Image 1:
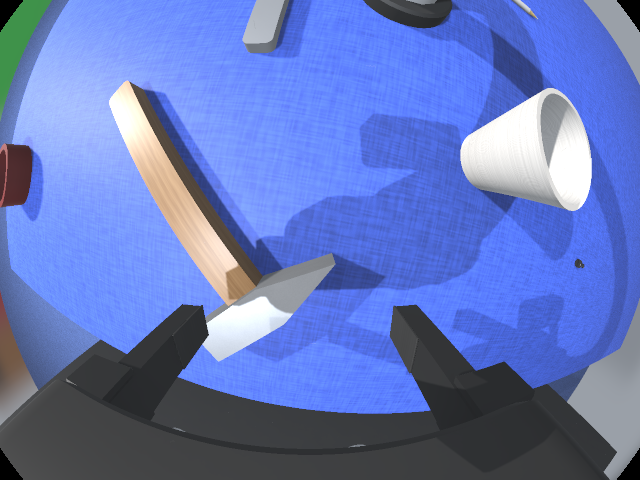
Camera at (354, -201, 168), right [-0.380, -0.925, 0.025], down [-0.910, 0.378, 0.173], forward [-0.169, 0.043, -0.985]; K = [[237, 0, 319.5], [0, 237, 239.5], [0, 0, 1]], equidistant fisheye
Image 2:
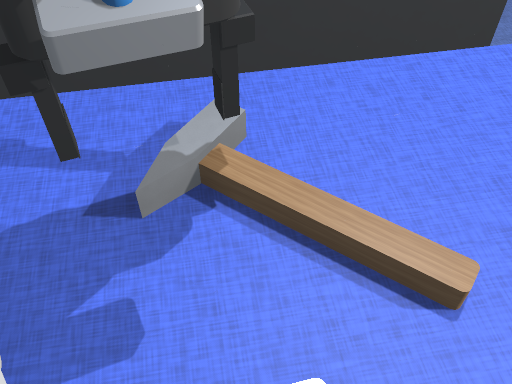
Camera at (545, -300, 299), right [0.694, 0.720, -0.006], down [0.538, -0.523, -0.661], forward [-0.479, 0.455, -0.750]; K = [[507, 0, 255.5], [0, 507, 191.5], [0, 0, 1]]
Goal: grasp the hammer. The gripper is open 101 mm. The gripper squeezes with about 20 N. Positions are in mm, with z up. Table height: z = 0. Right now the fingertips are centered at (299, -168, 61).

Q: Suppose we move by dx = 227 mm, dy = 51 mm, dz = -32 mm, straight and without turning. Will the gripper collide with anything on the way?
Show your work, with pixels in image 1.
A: Path of the gripper's tip: (296, 324) to (140, 56)
Height above the table: 61 mm to 29 mm
Nothing is in the way.
Answer: No.
